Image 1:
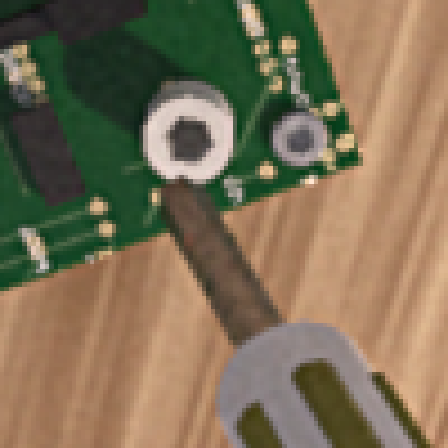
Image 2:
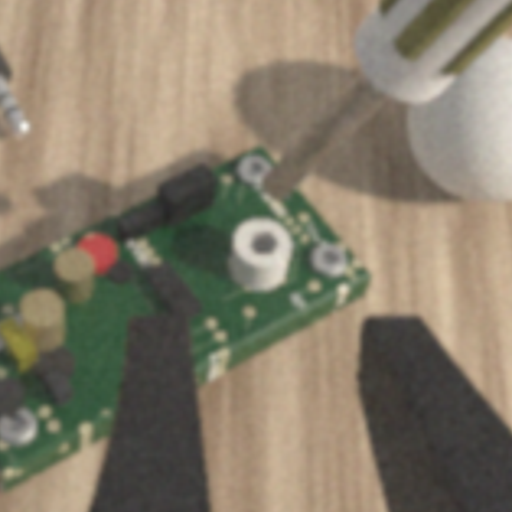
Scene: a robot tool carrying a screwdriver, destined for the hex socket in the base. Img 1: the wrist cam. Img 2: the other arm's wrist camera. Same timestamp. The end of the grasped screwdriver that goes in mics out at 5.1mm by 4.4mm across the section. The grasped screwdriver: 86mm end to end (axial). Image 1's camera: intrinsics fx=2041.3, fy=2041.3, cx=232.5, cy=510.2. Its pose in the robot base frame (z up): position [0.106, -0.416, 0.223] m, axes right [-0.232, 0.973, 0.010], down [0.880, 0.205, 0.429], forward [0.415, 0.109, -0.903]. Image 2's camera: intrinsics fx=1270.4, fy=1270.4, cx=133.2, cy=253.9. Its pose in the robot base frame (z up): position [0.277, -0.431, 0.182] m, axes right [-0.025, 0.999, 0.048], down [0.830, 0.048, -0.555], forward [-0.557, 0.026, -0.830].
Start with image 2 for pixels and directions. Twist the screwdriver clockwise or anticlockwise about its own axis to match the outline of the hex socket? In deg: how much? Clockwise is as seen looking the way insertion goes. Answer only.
Anticlockwise, 20.1°
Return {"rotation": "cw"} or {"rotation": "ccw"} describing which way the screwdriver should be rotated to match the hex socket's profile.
{"rotation": "ccw"}
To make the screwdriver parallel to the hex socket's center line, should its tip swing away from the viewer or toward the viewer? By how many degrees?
Toward, 2.7°
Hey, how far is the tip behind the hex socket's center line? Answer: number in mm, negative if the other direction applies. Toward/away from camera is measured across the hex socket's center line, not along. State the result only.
-1.4
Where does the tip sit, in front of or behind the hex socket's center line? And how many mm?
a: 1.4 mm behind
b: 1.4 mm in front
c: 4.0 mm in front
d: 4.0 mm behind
b
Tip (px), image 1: (179, 197)
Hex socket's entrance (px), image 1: (188, 140)
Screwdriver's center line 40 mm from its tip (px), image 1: (307, 416)
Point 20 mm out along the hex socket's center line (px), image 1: (186, 196)
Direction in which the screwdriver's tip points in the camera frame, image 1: [-0.28, -0.57, 0.77]
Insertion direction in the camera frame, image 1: [-0.01, -0.43, 0.90]
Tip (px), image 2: (274, 188)
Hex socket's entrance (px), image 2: (262, 242)
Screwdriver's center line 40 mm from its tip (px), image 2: (418, 38)
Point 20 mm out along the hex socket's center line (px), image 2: (280, 166)
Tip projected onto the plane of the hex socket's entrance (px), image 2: (260, 249)
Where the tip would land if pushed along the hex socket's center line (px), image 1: (181, 151)
